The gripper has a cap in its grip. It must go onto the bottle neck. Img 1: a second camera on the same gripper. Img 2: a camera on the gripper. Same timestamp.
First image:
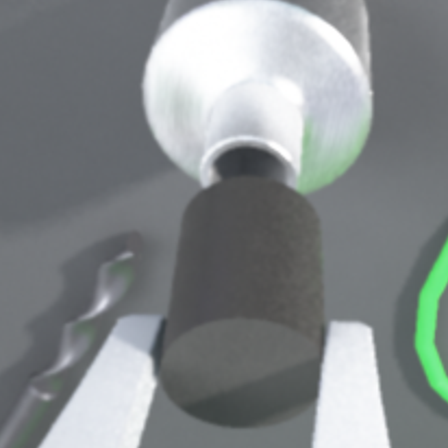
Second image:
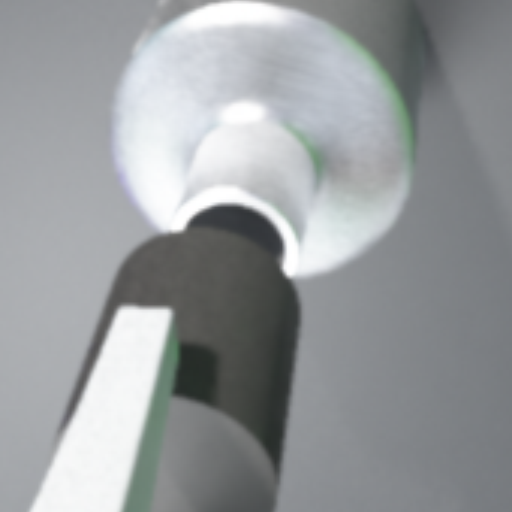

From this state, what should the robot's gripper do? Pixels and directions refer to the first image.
Swing the cap's back end 2.4° left, pivoting on its leading end. Move the cap 1.3 mm left and 0.7 mm farther from the camera. Then slide it straight on.
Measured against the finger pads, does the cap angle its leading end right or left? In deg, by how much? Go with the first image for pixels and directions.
6.5° left
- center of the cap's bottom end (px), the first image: (252, 231)
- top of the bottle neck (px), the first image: (249, 180)
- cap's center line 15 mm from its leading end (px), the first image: (248, 307)
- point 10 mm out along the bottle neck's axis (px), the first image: (244, 220)
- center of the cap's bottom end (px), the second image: (207, 309)
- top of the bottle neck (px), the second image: (233, 249)
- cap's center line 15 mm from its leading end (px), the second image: (184, 401)
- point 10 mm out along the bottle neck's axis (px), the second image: (217, 301)
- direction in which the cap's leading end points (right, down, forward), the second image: [0.00, -0.60, 0.80]
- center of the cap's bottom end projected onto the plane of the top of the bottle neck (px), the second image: (228, 238)
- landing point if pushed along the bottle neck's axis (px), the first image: (258, 177)
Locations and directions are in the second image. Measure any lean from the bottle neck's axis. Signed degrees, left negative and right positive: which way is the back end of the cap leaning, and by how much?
+1.8°
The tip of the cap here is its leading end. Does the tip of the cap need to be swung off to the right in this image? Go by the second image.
Yes.
